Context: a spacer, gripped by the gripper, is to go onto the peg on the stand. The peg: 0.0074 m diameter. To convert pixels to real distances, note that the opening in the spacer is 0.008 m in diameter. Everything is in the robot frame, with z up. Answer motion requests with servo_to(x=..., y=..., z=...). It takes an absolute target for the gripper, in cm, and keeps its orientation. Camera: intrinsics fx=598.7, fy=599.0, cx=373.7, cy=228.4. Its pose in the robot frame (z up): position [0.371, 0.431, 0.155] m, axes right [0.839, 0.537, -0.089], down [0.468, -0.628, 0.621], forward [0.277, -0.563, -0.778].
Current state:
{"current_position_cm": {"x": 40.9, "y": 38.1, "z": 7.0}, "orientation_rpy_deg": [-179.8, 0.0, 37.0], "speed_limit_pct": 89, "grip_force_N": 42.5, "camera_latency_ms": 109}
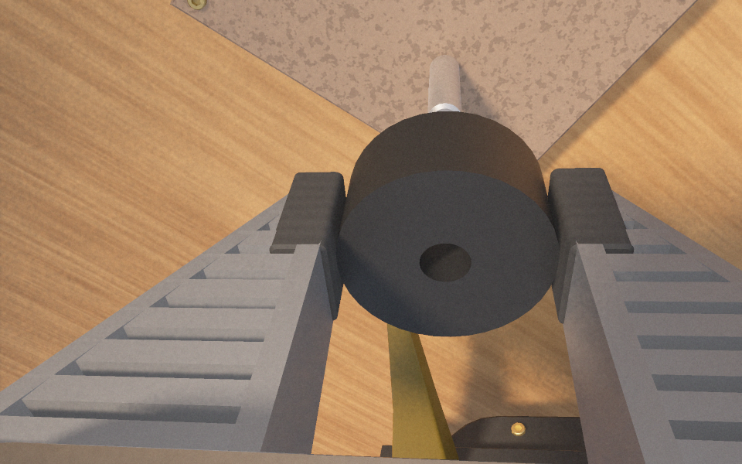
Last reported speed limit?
89%
